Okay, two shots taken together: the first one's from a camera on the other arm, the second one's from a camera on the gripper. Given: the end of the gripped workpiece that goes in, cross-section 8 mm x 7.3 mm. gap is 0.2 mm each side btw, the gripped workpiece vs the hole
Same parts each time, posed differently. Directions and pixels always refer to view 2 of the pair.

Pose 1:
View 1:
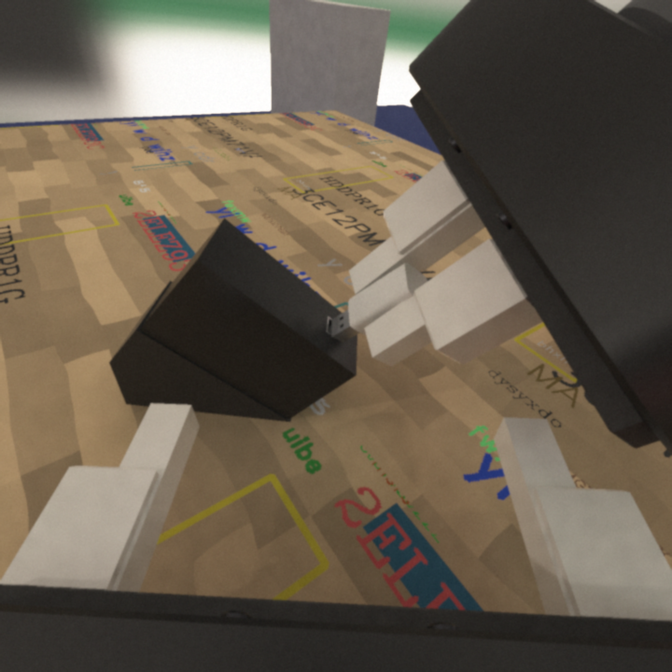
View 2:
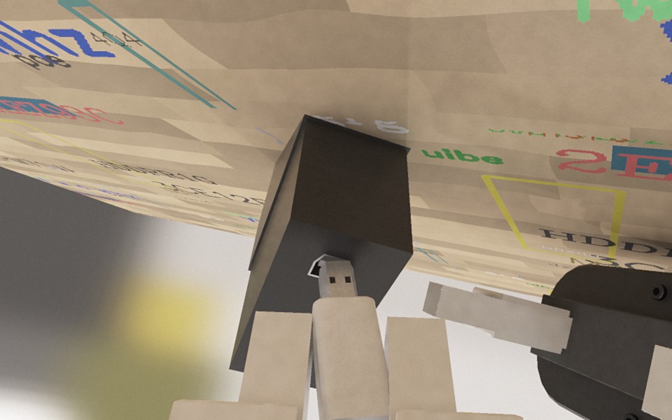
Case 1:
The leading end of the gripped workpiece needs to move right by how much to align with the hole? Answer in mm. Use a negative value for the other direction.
-1.1
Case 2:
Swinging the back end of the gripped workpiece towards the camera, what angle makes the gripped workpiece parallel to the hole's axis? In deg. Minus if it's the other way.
2
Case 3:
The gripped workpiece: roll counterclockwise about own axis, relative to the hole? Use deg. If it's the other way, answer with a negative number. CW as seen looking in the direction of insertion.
14
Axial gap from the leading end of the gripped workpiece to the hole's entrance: 0.9 mm

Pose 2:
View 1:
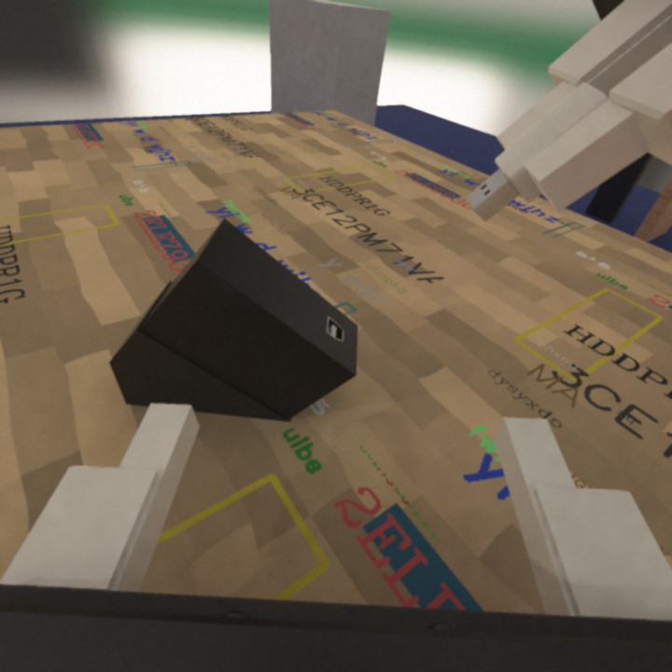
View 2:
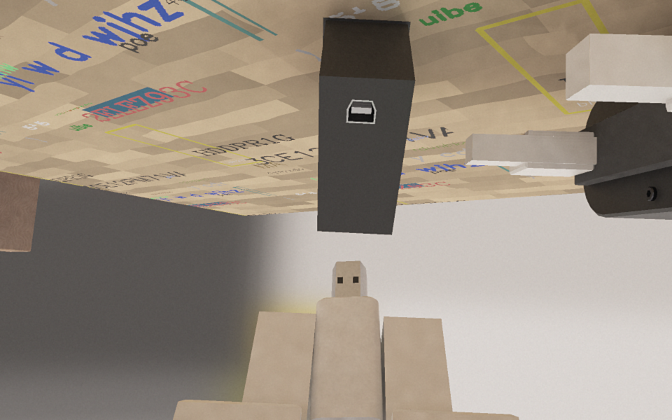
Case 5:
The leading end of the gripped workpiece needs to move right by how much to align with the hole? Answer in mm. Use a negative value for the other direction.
2.6
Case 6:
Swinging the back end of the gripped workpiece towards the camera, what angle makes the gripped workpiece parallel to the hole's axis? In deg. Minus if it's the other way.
2
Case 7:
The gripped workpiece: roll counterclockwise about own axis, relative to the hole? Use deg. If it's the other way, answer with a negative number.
7
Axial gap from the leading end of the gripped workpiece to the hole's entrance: 65.4 mm

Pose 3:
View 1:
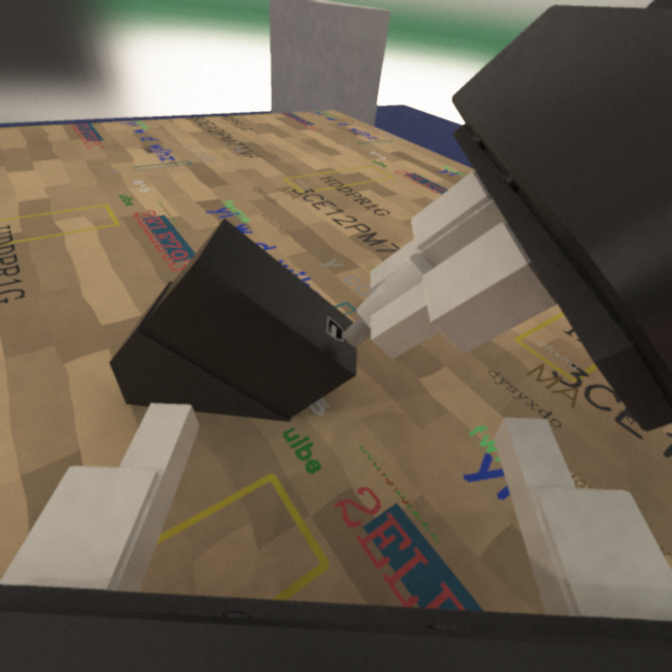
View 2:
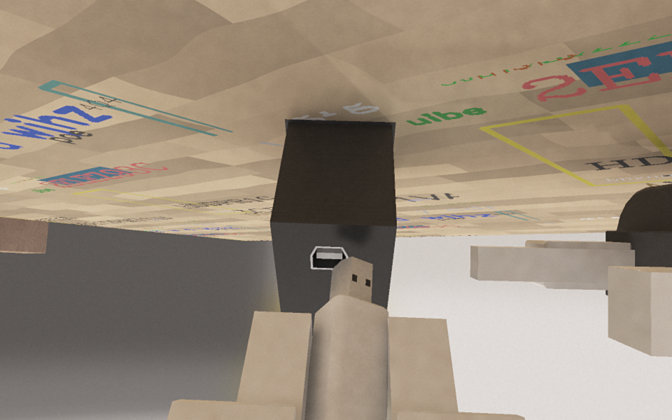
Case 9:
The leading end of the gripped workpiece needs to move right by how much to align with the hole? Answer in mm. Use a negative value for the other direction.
-6.2
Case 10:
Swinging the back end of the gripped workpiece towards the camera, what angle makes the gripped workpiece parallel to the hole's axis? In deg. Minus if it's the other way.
6
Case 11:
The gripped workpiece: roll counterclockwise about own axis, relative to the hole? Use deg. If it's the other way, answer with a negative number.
-29
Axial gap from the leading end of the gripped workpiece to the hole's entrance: 5.6 mm

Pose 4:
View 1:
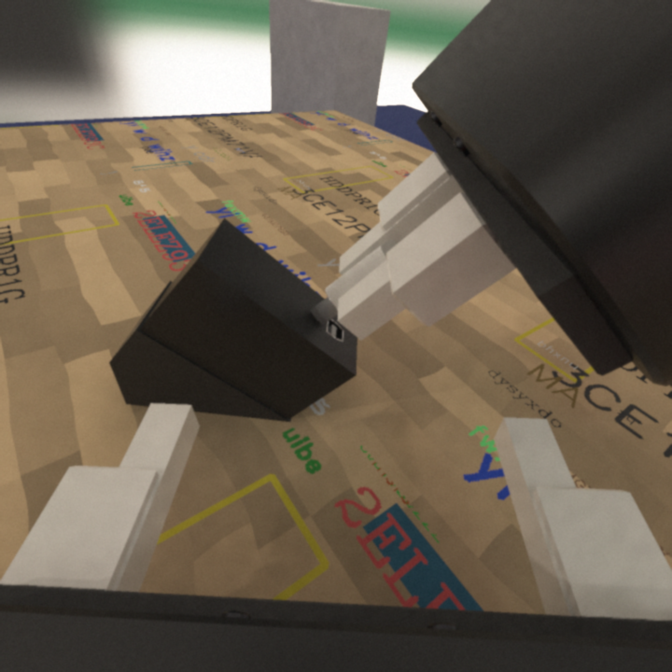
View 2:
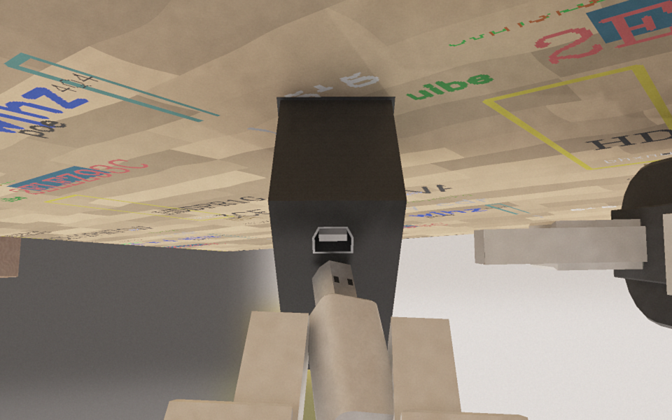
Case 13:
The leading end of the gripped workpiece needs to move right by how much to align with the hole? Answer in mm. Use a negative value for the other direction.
0.0
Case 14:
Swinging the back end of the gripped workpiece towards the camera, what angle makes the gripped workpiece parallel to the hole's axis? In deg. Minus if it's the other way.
0
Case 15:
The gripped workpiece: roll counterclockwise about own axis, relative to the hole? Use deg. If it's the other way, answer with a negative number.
-25
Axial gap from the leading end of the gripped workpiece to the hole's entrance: 1.5 mm

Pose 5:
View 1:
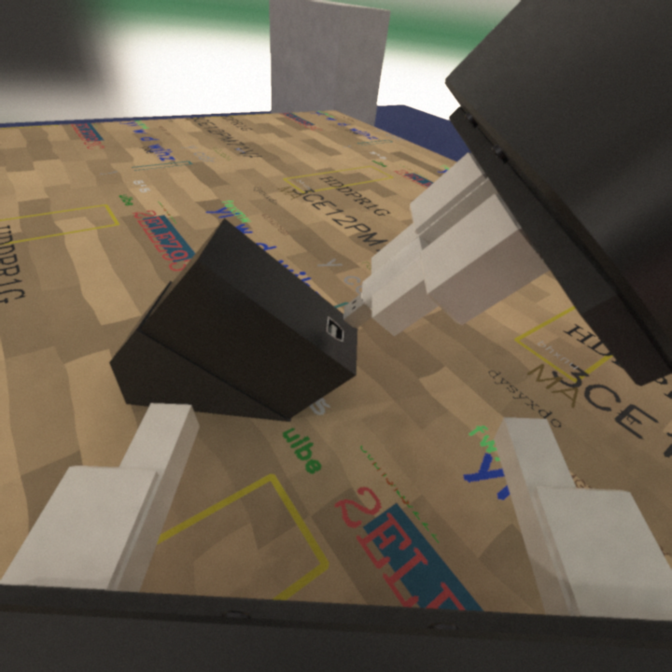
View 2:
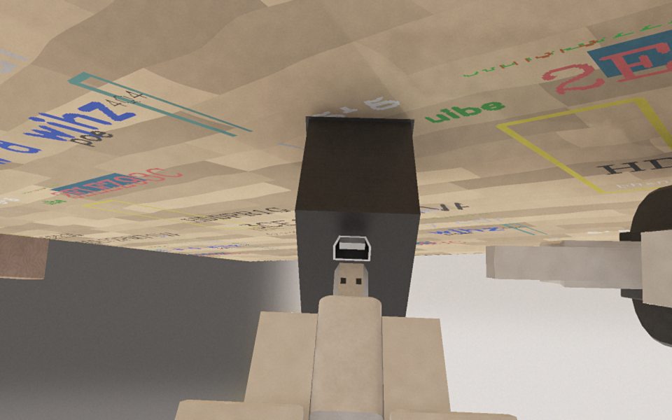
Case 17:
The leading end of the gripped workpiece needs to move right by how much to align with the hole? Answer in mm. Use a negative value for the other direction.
0.0
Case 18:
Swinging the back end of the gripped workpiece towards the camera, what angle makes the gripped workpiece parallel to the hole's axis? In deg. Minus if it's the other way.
0
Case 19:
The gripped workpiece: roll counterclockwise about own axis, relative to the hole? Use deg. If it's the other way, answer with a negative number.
0
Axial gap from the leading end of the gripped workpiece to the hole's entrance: 8.2 mm
